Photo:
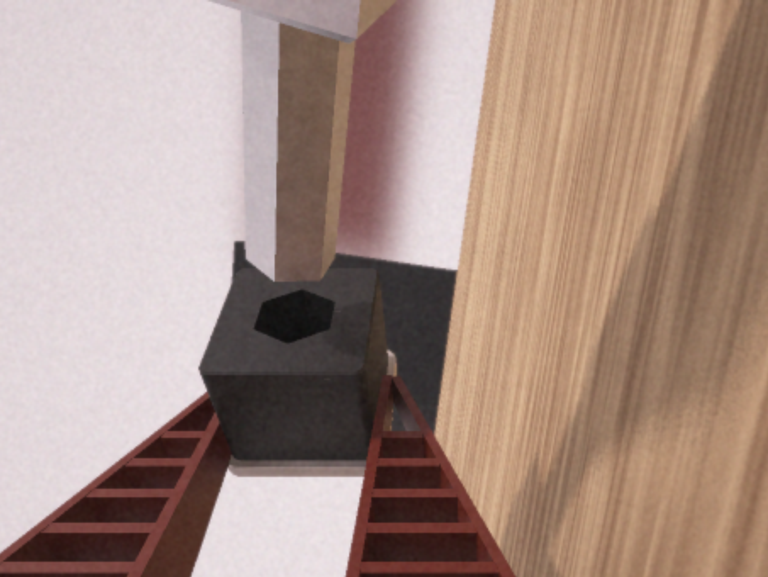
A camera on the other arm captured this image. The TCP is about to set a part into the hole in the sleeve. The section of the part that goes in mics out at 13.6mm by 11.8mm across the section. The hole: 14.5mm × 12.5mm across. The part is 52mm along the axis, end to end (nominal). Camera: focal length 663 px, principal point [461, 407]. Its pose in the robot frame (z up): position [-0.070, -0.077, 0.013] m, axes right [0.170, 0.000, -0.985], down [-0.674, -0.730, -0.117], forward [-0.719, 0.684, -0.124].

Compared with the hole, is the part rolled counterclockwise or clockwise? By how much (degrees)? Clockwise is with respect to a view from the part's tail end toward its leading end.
clockwise, 11 degrees
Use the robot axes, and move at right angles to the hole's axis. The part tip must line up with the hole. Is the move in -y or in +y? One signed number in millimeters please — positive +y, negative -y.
0.2
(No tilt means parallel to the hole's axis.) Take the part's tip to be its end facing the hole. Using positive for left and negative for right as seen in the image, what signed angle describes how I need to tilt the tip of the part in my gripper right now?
-12°
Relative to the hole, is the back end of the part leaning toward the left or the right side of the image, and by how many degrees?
Toward the right side, 12 degrees
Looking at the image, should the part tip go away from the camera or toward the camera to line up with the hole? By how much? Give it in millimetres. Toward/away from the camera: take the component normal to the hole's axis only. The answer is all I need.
away, 0.6 mm
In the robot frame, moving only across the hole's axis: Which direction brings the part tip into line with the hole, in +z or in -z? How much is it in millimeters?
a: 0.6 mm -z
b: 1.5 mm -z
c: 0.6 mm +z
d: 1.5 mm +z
d
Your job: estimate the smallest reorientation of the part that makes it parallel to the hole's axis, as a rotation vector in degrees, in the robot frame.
[0, -12, -1]
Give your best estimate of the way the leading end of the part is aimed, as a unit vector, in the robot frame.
[-1.00, -0.02, 0.04]
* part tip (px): [291, 257]
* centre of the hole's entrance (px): [295, 315]
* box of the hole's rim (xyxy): [254, 290, 334, 342]
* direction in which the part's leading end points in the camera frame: [-0.21, 0.68, 0.70]
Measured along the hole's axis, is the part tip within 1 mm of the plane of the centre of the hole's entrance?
no
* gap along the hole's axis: 11.5 mm
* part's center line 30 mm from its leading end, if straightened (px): [245, 49]
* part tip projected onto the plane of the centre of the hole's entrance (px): [304, 316]
